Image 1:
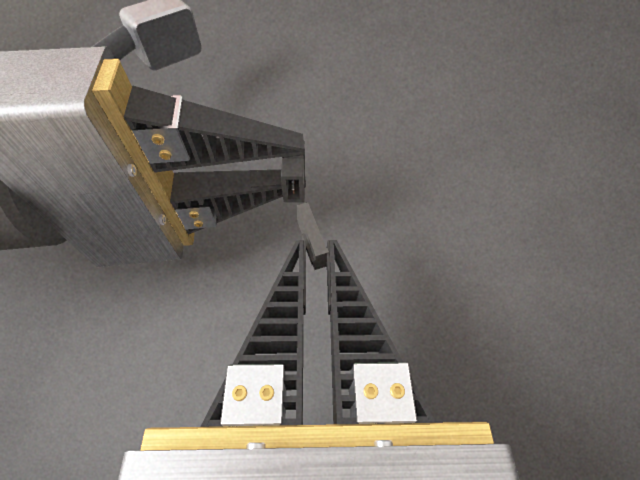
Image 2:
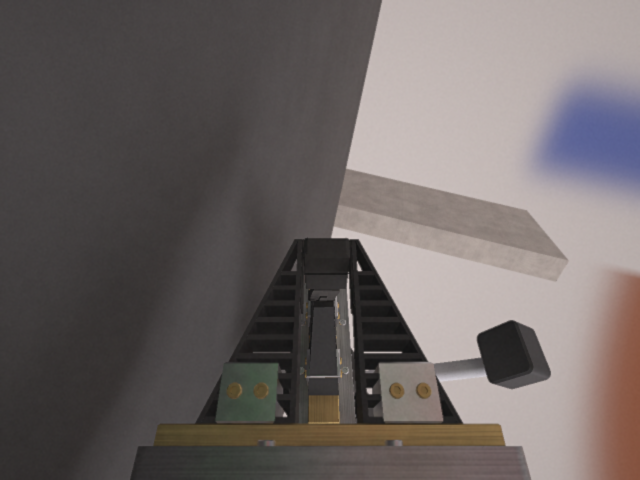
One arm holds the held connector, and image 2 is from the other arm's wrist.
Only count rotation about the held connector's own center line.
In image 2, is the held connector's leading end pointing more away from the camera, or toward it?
toward

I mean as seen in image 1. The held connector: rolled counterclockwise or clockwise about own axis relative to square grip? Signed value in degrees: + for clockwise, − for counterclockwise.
1
